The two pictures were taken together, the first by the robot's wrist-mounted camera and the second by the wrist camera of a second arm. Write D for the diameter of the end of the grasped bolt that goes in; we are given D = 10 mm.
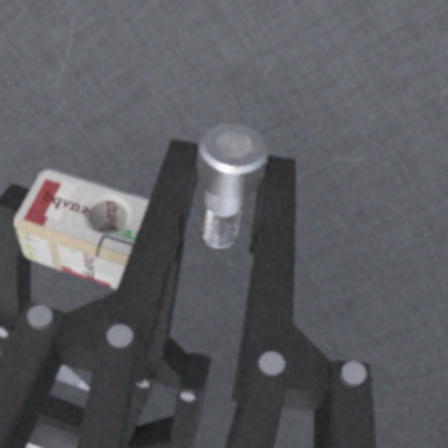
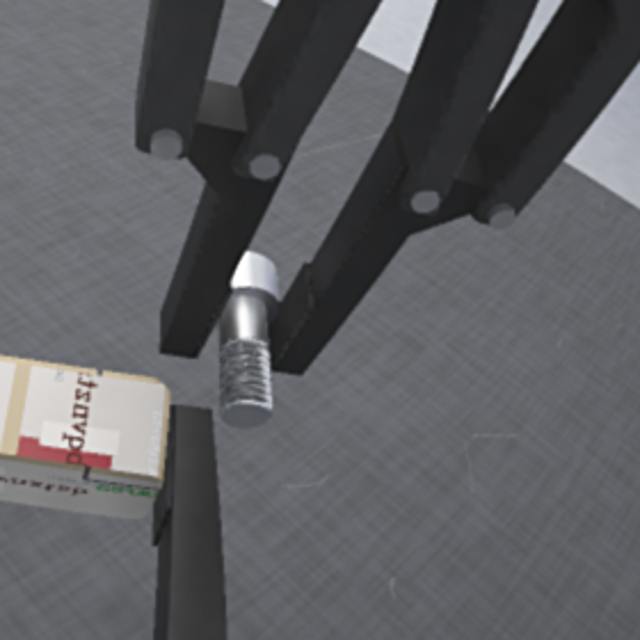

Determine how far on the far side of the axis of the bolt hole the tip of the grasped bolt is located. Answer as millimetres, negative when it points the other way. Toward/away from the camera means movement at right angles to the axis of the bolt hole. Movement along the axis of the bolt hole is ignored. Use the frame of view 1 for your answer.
-4
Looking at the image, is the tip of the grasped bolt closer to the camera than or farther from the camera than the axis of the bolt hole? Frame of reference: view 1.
Closer
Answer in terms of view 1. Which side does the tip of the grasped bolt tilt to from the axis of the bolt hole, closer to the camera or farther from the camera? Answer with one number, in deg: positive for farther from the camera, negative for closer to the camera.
-5
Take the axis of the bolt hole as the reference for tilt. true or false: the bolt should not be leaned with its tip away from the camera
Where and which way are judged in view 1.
false
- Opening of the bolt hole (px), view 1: (107, 214)
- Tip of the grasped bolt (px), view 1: (218, 233)
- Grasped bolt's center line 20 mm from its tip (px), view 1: (227, 185)
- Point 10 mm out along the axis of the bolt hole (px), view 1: (106, 193)
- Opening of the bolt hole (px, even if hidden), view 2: (85, 396)
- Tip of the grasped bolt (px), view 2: (246, 416)
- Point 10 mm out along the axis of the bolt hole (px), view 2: (92, 347)
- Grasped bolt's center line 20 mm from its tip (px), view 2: (242, 327)
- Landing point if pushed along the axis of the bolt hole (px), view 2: (246, 424)
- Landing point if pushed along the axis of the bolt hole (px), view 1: (217, 236)
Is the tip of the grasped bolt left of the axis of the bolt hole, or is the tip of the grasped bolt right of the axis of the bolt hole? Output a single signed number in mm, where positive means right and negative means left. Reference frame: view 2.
29
